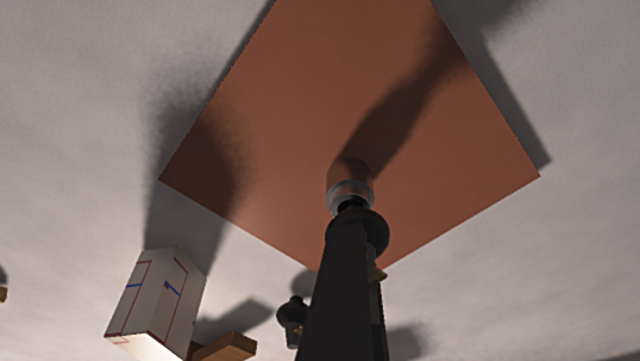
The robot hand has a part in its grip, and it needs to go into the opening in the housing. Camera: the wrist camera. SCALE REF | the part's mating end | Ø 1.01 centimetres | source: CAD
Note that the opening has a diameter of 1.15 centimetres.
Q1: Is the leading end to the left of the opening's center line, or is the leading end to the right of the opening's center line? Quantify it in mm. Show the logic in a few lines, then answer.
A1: Leading end at x=354, y=213, opening at x=350, y=210
Gap along the axis ≈ 2.9 mm
Pushed straight in, it lands at x=354, y=209
Its miss has a component of 4.1 px right
Scale that way ≈ 2.34 px/mm
Offset = 4.1 / 2.34 = 1.8 mm
So: 1.8 mm right

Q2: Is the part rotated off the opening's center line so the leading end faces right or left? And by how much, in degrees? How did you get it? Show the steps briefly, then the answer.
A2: Leading end at x=354, y=213
10 mm back along its center line: x=356, y=230
If it were straight, that would be at x=355, y=230
The difference has a component of 1.1 px right
At about 2.47 px/mm, that's 1.1 / 2.47 = 0.4 mm
Its back end leans asin(0.4 / 10) = 2° that way, so its leading end points left
So: 2 deg left

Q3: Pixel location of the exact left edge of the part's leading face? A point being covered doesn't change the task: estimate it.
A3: x=343, y=214

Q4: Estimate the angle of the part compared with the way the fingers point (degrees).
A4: 4
